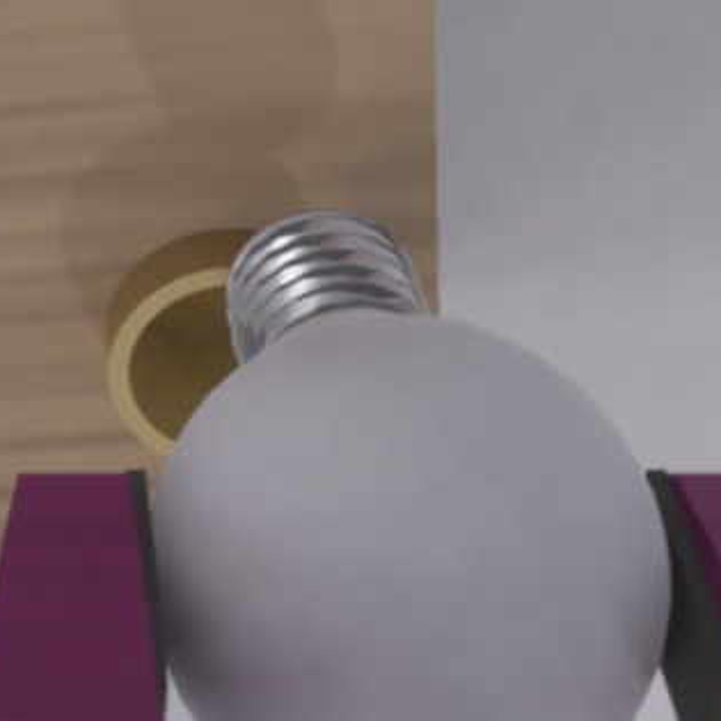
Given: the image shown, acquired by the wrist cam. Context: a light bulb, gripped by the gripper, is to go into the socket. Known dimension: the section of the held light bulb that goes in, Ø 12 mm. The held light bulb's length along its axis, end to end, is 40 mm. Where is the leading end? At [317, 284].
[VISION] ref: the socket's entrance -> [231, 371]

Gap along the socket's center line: 2 mm
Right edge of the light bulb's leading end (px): [408, 267]
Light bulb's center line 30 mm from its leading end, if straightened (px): [392, 611]

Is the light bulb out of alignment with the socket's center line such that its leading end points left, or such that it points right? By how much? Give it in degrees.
Left, 2°

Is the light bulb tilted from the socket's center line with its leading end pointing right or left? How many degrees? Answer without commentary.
Left, 2°
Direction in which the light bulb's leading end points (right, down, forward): [0.00, -0.46, 0.89]
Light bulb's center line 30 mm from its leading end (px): [410, 604]

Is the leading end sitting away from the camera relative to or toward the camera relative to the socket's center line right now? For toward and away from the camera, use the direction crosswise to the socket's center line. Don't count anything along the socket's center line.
Toward
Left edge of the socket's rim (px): [130, 388]
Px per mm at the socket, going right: 15.4
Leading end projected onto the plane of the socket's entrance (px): [313, 268]
